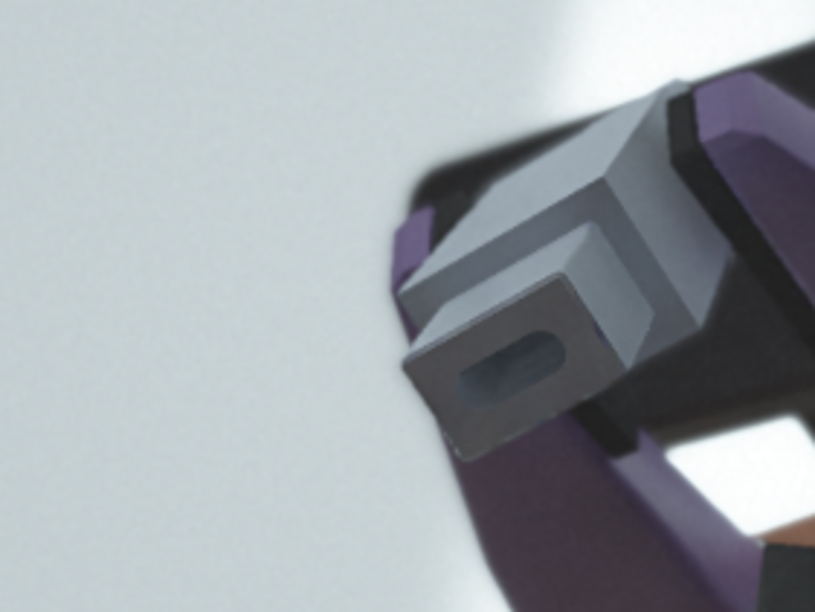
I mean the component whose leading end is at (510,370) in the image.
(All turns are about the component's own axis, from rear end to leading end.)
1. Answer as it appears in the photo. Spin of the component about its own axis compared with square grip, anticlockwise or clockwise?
Anticlockwise
